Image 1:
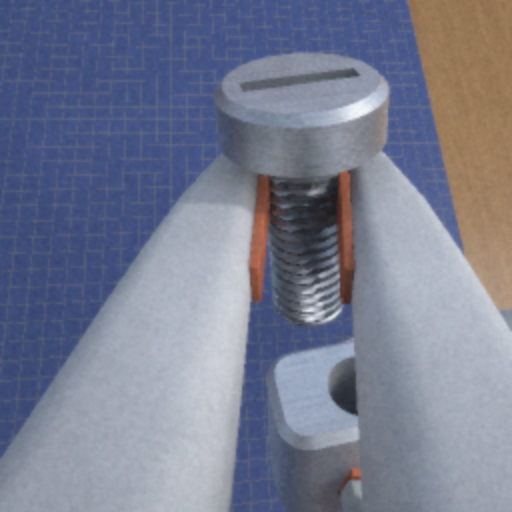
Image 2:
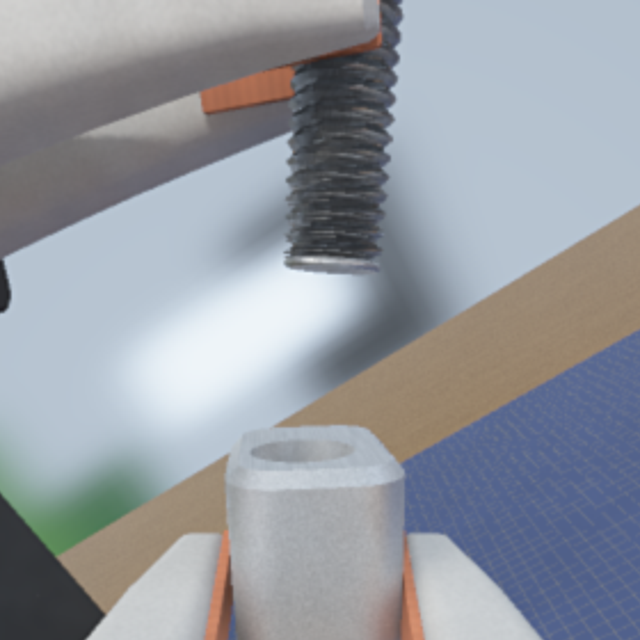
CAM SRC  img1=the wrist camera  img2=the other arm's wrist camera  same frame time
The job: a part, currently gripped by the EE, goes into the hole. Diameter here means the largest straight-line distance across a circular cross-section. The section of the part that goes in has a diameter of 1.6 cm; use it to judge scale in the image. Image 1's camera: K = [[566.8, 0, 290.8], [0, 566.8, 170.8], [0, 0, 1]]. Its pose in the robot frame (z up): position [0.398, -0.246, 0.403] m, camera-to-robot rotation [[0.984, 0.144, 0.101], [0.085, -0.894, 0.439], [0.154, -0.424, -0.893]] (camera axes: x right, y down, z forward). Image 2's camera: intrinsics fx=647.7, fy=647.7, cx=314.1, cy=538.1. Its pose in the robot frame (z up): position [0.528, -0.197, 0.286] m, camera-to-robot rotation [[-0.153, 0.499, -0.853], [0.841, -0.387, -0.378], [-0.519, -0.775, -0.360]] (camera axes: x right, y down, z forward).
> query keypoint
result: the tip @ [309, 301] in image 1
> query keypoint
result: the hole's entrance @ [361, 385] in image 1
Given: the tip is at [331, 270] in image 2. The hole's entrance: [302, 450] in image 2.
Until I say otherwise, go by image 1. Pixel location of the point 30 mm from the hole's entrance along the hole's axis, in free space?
[371, 300]
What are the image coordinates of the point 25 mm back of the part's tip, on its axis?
[305, 208]
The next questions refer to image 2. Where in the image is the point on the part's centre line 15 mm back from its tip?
[338, 163]
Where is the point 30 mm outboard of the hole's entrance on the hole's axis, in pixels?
[296, 236]
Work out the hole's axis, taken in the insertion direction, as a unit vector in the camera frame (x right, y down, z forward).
[0.02, 0.94, 0.34]
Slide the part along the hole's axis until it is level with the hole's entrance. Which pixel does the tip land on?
[334, 433]
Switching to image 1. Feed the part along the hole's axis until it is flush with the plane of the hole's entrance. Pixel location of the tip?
[306, 373]
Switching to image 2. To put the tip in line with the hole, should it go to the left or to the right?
Left
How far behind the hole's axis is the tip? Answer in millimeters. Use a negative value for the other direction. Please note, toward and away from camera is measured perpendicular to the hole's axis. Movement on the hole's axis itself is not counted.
12
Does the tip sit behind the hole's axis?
Yes
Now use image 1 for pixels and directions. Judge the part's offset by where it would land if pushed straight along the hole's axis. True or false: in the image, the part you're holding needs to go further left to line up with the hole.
False
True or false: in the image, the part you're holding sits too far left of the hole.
True
